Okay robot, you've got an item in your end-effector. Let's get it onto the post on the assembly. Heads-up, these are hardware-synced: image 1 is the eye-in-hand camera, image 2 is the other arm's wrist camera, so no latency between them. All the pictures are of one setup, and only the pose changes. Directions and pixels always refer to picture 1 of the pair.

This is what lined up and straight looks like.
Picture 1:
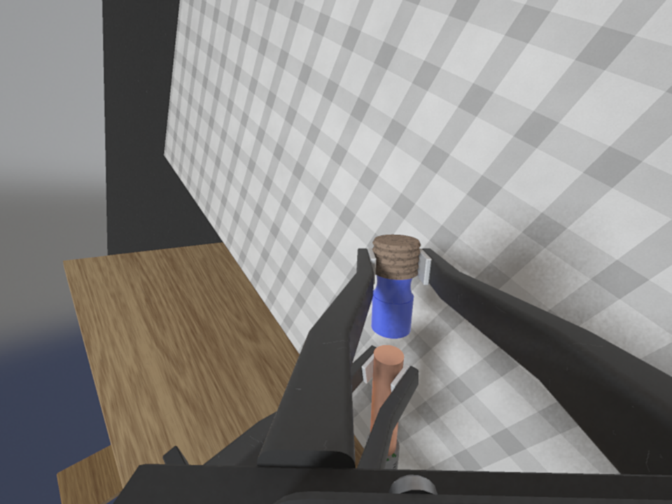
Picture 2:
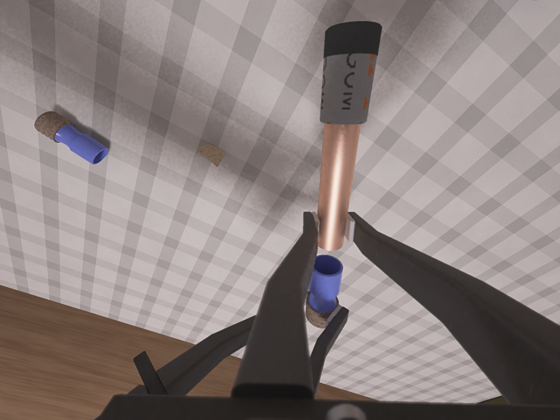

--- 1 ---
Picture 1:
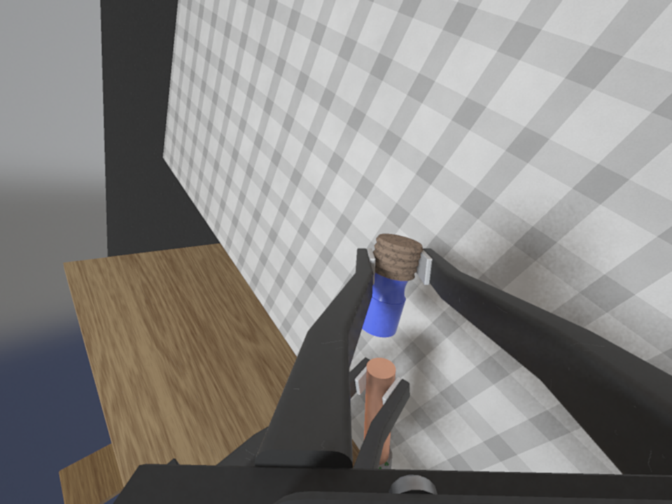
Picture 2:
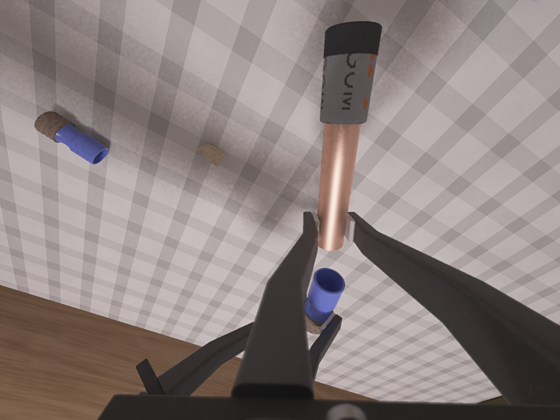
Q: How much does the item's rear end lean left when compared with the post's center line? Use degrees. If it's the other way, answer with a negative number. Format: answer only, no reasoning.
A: -10
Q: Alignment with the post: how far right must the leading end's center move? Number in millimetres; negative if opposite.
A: 3.2
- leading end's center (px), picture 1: [377, 325]
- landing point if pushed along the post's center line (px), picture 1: [375, 367]
